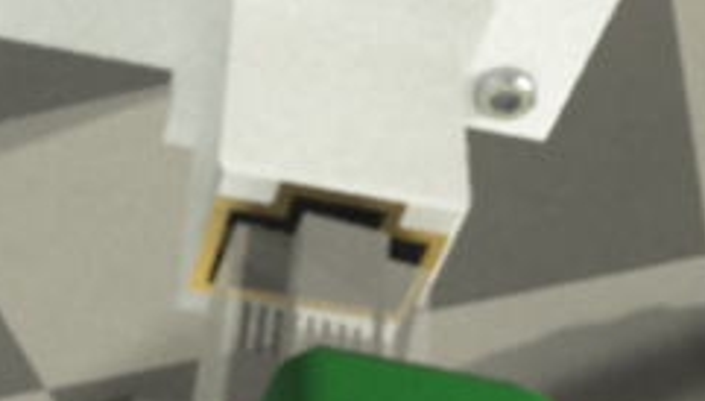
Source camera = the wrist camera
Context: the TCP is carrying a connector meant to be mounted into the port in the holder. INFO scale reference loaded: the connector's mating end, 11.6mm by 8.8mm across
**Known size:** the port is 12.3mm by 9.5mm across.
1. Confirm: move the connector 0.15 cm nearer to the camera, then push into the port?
Not yet. That move goes the wrong way. Swing the connector's rear end 3° to the right, pivoting on its tip. Turn it 3° anticlockwise, as seen from its rear end. Shift the connector 0.15 cm further from the camera. Then guide it straight in.
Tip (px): [319, 277]
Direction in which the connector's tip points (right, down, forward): [0.05, -0.69, 0.72]
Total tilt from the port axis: 3°
